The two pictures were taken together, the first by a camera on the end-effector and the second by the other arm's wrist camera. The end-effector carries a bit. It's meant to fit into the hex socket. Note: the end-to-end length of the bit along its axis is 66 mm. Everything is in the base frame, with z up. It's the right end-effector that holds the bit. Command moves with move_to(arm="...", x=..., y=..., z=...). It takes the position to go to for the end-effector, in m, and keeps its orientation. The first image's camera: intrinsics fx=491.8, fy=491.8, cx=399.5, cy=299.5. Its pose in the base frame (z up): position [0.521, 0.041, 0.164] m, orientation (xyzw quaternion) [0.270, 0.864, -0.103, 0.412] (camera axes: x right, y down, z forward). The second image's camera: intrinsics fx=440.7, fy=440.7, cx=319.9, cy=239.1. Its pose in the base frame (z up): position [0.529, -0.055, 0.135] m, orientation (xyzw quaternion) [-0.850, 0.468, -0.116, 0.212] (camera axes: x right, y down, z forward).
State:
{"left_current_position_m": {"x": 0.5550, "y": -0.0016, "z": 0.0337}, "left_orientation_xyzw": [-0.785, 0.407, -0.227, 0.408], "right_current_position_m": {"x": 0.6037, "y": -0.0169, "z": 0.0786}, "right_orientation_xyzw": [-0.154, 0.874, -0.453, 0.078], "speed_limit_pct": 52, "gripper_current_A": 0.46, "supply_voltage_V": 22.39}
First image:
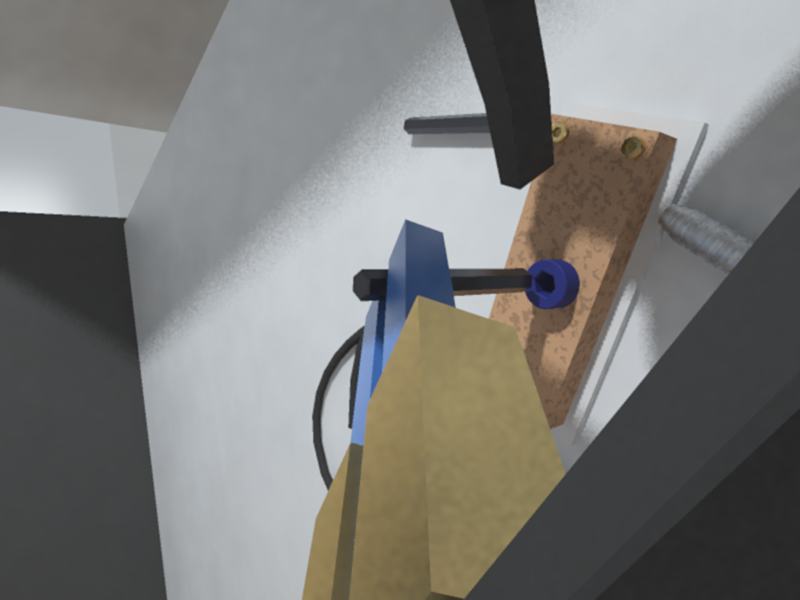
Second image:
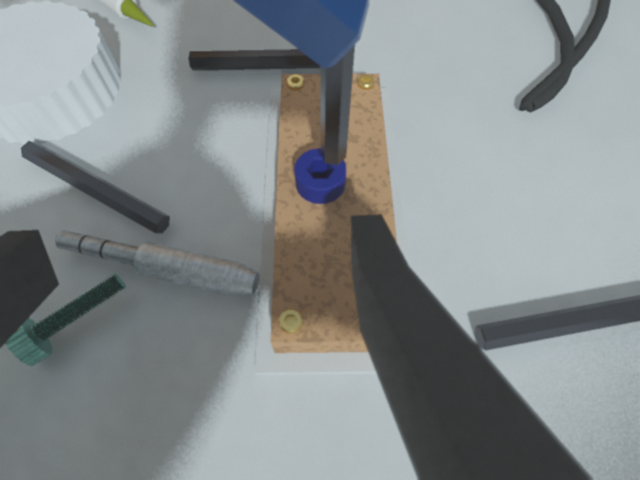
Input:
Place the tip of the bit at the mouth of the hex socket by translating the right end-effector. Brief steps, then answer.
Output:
Now at {"x": 0.6037, "y": -0.0169, "z": 0.0786}
Move by {"x": -0.0020, "y": 0.0033, "z": -0.0058}
x: 0.6037 - 0.0020 = 0.6017
y: -0.0169 + 0.0033 = -0.0136
z: 0.0786 - 0.0058 = 0.0728
Final answer: move_to(arm="right", x=0.6017, y=-0.0136, z=0.0728)
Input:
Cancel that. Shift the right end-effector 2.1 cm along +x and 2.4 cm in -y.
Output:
move_to(arm="right", x=0.6247, y=-0.0409, z=0.0786)
